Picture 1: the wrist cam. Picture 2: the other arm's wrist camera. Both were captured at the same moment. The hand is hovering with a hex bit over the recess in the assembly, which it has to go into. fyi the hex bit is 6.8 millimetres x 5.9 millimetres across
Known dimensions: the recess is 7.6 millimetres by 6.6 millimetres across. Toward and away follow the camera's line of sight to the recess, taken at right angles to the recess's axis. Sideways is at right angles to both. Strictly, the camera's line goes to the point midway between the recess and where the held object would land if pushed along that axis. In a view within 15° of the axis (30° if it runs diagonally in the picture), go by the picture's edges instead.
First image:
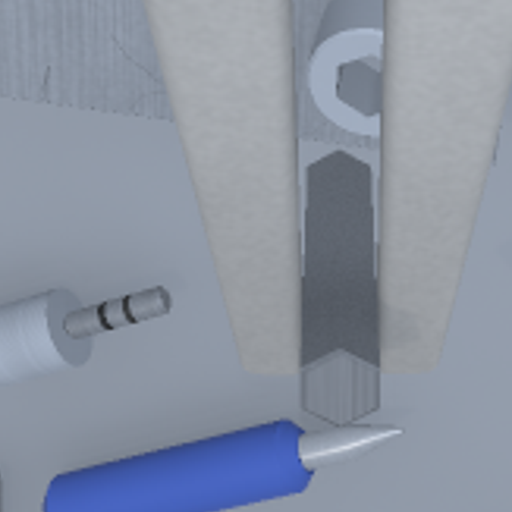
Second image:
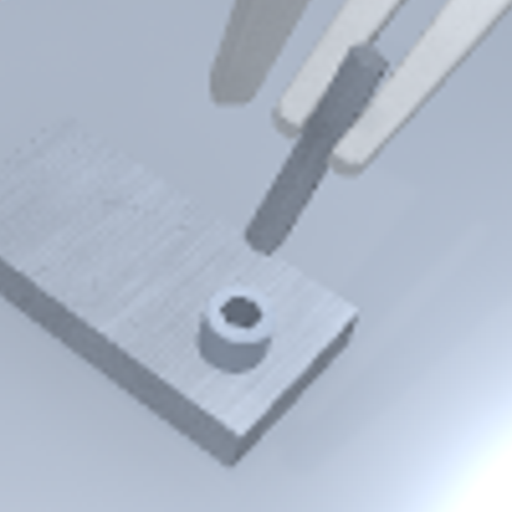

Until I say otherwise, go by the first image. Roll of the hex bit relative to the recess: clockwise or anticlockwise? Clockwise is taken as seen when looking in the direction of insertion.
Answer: Anticlockwise

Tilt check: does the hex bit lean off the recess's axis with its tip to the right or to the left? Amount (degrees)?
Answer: 6° left

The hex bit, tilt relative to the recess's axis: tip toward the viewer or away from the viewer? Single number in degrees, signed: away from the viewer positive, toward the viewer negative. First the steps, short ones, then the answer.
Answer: If it were straight, the hex bit would be seen about 38° from end-on
It's seen about 23° from end-on
Its tail end leans 38 - 23 = 15° toward the viewer, so its tip points away from the viewer
Answer: 15

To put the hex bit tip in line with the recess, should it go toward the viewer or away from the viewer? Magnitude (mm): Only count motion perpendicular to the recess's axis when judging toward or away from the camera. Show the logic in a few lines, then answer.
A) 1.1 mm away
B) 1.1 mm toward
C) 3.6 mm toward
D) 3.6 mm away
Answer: The first image: tip at [339, 181], recess at [369, 86]
The second image: tip at [260, 242], recess at [241, 312]
Let g be the gap along the axis, d the offset away from the first image's camera, and s the offset to the right in the first image
s ≈ -0.7 mm
In the first image it looks 9.1 mm out along the axis: 0.58 g + 0.82 d = 9.1
In the second image it looks 11.8 mm out along the axis: 0.63 g - 0.66 d - 0.41 s = 11.8
Solving: g = 17.2 mm, d = -1.1 mm
Answer: A
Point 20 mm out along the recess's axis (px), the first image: [339, 210]
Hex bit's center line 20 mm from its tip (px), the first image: [339, 276]
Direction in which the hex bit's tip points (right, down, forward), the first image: [-0.02, -0.44, 0.90]
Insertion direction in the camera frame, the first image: [0.13, -0.64, 0.75]
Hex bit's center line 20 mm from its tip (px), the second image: [314, 152]
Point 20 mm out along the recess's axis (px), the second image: [262, 237]
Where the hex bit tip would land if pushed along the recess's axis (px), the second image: [242, 307]
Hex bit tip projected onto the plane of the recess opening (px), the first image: [365, 76]

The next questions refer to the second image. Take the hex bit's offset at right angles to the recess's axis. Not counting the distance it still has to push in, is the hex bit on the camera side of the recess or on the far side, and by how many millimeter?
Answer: On the far side, 1.3 mm.
